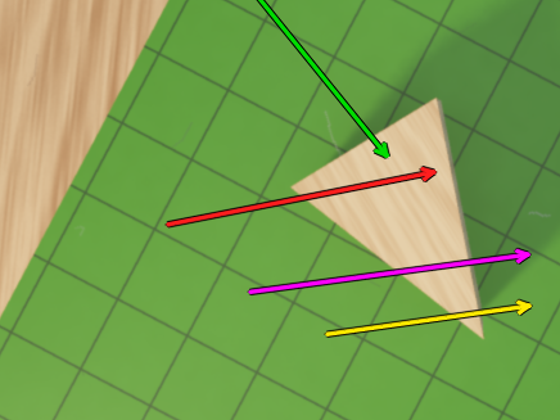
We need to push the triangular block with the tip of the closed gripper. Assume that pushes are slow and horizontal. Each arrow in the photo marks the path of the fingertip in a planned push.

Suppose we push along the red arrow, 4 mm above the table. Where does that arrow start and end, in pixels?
From [168, 224] to [433, 172]

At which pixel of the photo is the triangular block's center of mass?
[408, 201]

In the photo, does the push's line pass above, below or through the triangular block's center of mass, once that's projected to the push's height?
Above it

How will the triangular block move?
It slides, and turns clockwise by about 40° (seen from above).
